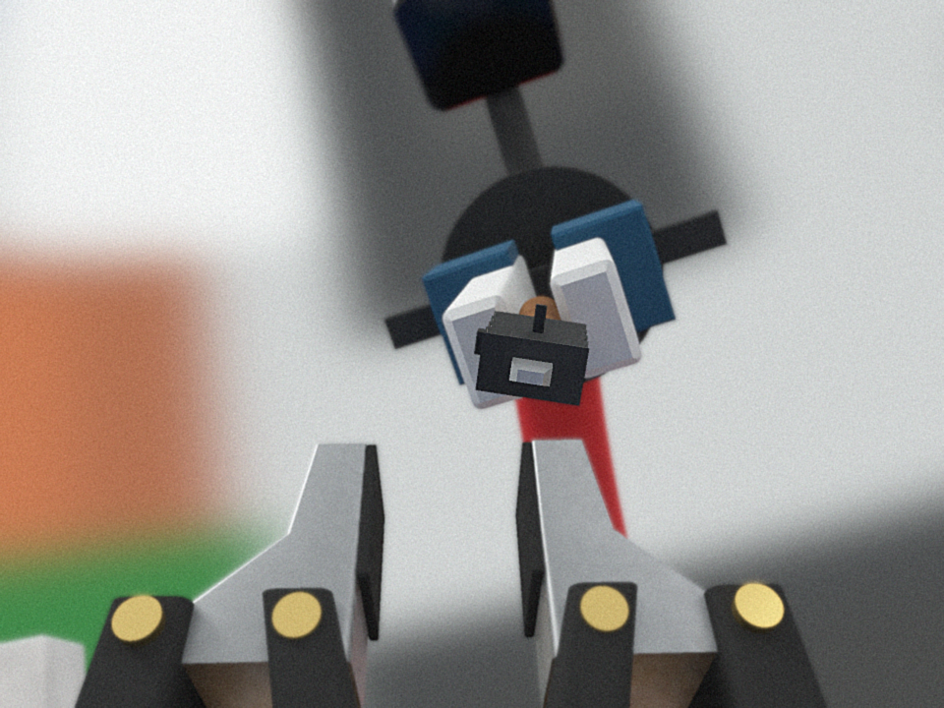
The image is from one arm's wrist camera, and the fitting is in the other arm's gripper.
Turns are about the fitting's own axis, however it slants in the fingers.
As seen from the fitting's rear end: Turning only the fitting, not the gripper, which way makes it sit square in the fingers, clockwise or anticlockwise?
clockwise
